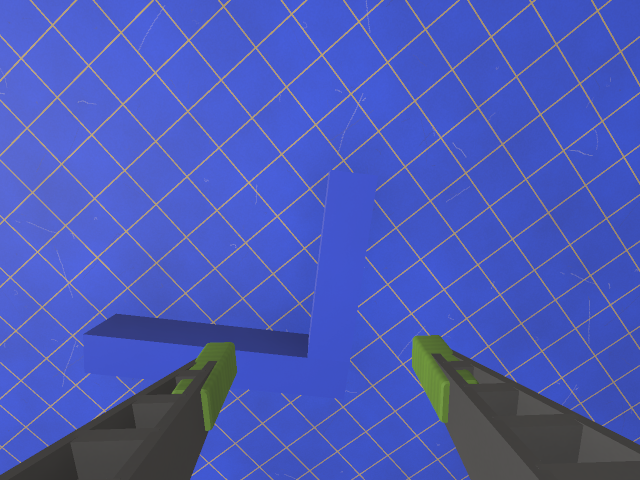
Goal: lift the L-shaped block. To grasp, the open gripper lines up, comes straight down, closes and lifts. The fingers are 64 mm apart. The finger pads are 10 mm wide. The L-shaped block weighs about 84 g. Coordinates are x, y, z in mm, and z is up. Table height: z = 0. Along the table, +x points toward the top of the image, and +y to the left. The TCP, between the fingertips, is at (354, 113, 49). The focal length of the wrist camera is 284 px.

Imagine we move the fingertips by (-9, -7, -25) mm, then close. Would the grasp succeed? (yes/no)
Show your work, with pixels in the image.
Open fingertips: (268, 343) and (408, 339)
Their height above the table: 25 mm
Way in: clear.
Between the pads: nothing. They close 3 mm short of it.
Answer: no

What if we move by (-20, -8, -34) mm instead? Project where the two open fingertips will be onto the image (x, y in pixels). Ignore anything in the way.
(273, 354) and (402, 350)

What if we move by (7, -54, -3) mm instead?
(384, 334) and (556, 328)

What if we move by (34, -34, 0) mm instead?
(328, 266) and (515, 260)

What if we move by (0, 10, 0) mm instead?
(209, 358) and (384, 352)

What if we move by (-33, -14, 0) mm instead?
(276, 436) and (442, 430)
